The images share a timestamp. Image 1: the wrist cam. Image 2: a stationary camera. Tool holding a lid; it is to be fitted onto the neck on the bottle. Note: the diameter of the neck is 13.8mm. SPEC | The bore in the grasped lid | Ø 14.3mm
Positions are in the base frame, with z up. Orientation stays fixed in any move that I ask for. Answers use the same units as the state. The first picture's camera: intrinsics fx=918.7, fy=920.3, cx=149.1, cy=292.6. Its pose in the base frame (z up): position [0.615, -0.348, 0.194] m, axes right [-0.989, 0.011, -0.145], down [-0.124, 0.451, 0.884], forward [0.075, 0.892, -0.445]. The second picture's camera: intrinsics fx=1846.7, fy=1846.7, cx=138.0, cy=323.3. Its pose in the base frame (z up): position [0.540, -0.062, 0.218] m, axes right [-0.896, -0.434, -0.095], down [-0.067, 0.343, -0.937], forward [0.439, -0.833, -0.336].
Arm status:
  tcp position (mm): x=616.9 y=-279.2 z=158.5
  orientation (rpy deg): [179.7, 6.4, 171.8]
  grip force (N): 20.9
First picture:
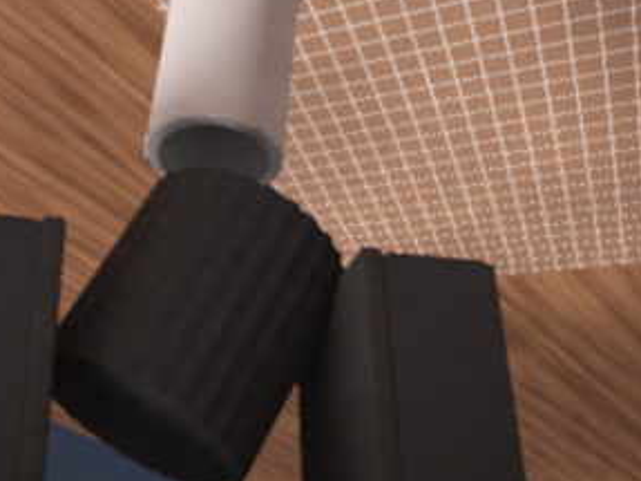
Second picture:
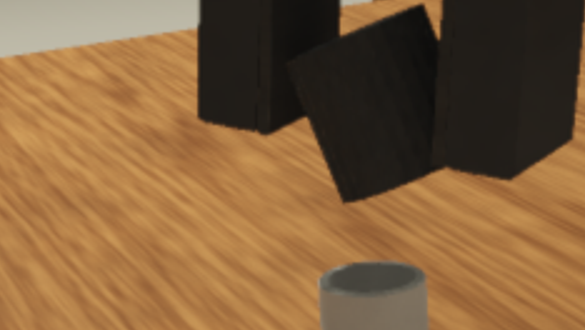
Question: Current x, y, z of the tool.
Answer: x=616.9 y=-279.2 z=158.5
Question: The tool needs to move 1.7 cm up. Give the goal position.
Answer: x=616.9 y=-279.2 z=175.5
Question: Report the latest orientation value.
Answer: [179.7, 6.4, 171.8]
